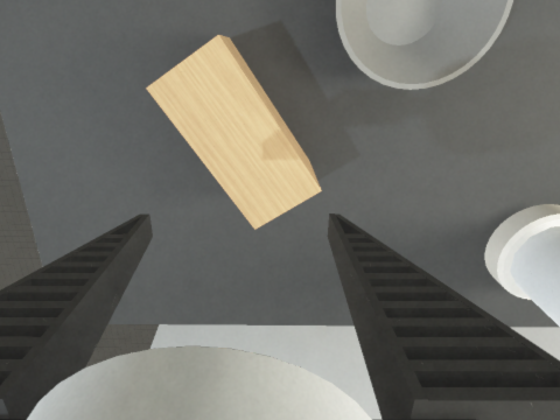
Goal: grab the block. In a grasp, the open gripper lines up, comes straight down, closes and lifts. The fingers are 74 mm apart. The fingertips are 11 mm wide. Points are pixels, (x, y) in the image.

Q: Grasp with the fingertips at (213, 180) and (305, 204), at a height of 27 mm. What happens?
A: It slips out as the fingers close.
